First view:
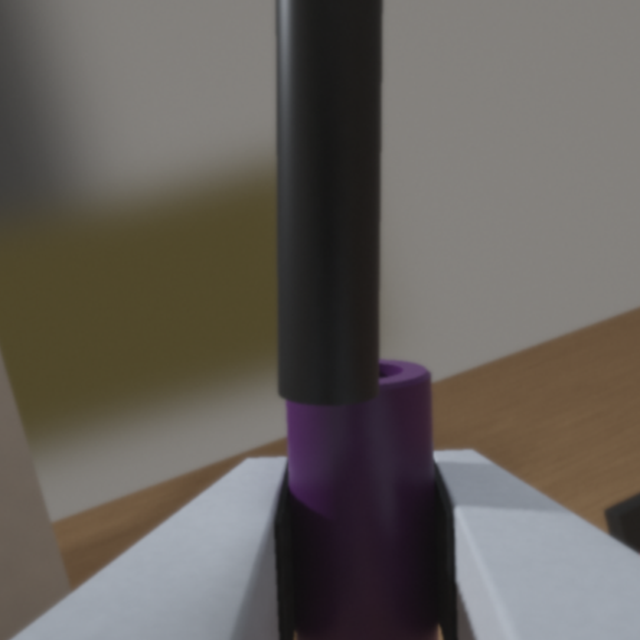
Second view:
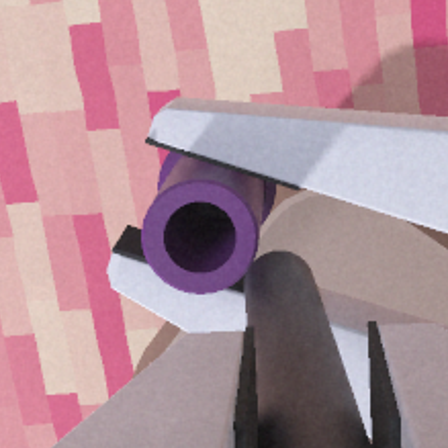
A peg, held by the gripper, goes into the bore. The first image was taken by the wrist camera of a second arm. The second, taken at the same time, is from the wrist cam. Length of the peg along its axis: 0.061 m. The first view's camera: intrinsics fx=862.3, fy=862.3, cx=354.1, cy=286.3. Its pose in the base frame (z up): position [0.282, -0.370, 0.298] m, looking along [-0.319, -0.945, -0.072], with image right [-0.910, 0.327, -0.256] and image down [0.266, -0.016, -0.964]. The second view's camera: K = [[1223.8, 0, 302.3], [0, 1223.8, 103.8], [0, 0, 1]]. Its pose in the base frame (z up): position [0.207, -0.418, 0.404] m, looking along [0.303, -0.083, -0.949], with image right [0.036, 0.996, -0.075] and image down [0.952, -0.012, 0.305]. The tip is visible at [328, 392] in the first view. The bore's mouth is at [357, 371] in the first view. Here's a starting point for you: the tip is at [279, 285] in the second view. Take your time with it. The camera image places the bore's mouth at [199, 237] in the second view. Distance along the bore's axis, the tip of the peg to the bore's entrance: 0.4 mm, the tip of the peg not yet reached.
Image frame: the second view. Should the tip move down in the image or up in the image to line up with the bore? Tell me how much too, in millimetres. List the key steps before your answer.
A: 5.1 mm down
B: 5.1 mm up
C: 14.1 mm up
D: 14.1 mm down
Tip at [279, 285], bore at [199, 237]
Gap along the axis ≈ 0.4 mm
Pushed straight in, it lands at [279, 284]
Its miss has a component of 46.9 px down in the image
Scale that way ≈ 9.18 px/mm
Offset = 46.9 / 9.18 = 5.1 mm
=> B
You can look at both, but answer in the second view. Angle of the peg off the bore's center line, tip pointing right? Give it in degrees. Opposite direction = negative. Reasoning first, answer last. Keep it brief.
Tip at [279, 285]
30 mm back along its center line: [296, 366]
If it were straight, that would be at [276, 376]
The difference has a component of 19.5 px right
At about 12.13 px/mm, that's 19.5 / 12.13 = 1.6 mm
Its rear end leans asin(1.6 / 30) = 3° that way, so its tip points left
=> -3
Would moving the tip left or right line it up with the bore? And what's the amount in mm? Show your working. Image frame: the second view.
Tip at [279, 285], bore at [199, 237]
Gap along the axis ≈ 0.4 mm
Pushed straight in, it lands at [279, 284]
Its miss has a component of 79.2 px right
Scale that way ≈ 9.36 px/mm
Offset = 79.2 / 9.36 = 8.5 mm
=> 8.5 mm left
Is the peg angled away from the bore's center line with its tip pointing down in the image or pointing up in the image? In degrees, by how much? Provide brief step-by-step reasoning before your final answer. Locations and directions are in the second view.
Tip at [279, 285]
30 mm back along its center line: [296, 366]
If it were straight, that would be at [276, 376]
The difference has a component of 9.6 px up in the image
At about 11.79 px/mm, that's 9.6 / 11.79 = 0.8 mm
Its rear end leans asin(0.8 / 30) = 2° that way, so its tip points down in the image
=> 2° down
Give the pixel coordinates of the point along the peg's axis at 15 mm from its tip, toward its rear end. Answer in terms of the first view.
[328, 189]
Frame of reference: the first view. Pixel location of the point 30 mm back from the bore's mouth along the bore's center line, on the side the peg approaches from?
[344, 12]
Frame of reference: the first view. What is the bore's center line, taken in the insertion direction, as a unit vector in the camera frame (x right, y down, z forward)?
[0.04, 0.99, 0.09]
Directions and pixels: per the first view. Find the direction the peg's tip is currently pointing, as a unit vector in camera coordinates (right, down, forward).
[-0.01, 0.99, 0.14]
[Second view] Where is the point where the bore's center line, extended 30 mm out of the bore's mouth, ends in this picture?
[173, 315]
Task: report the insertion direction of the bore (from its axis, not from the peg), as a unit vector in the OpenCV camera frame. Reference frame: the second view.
[-0.01, -0.10, 0.99]
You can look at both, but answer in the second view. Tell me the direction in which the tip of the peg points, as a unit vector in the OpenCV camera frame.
[-0.06, -0.08, 0.99]
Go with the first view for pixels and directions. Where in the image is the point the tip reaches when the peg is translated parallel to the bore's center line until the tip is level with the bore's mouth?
[328, 397]
